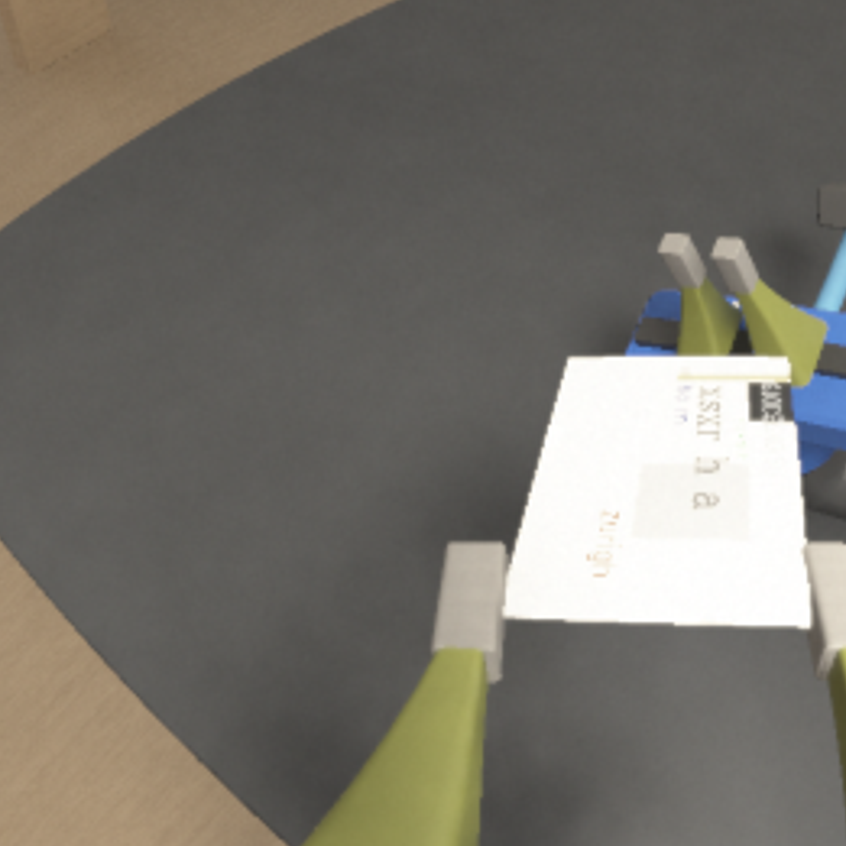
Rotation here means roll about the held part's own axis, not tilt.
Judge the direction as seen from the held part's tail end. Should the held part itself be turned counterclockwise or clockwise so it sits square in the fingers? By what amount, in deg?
Clockwise, 6°
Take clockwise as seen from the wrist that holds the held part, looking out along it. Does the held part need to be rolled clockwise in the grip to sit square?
Yes
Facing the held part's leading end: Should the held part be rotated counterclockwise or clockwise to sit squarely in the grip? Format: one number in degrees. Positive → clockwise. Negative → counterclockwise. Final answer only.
-6
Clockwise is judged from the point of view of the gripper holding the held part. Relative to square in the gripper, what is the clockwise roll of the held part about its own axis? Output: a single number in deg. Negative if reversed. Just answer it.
-6
